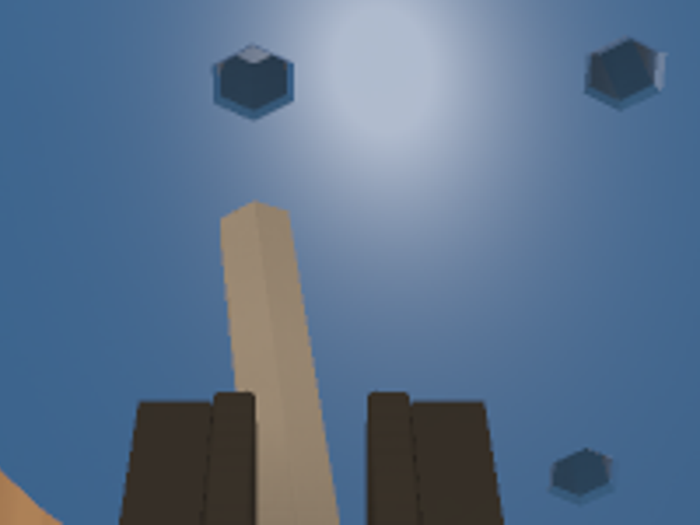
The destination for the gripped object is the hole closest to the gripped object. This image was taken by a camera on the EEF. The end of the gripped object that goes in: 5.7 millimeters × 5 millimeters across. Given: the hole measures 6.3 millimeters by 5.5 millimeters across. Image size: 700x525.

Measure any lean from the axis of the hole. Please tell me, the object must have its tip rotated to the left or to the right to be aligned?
To the right.

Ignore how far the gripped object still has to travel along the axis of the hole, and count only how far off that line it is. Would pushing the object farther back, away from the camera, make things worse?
Yes

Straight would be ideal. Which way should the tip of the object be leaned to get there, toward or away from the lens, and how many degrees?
Away from the lens, 7°
